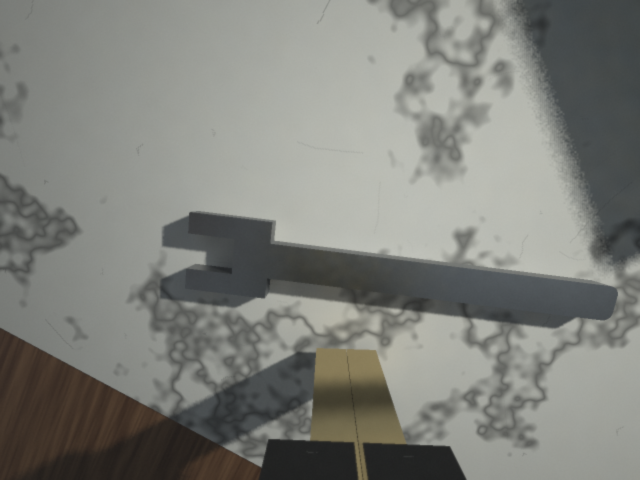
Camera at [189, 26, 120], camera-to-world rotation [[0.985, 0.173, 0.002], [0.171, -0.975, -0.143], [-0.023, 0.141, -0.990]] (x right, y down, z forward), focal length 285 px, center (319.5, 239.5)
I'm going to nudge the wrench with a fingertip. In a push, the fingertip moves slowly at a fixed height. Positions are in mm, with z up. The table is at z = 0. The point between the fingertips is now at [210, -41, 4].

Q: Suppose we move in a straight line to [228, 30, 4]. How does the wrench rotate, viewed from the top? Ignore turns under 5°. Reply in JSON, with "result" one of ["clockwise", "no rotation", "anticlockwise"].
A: {"result": "anticlockwise"}
